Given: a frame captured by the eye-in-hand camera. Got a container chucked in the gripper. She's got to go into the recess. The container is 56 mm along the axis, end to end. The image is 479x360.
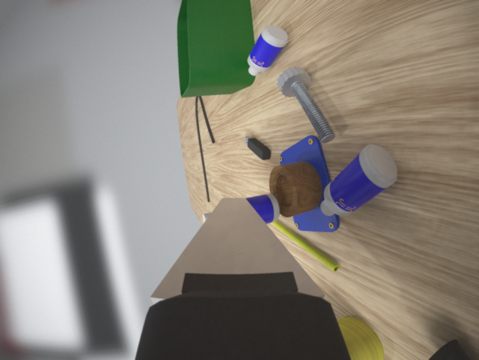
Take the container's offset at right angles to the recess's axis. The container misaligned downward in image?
Yes

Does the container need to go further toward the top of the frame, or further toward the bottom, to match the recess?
Further toward the top

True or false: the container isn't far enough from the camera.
False

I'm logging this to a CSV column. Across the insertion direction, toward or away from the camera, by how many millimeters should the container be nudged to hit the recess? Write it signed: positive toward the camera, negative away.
11.3
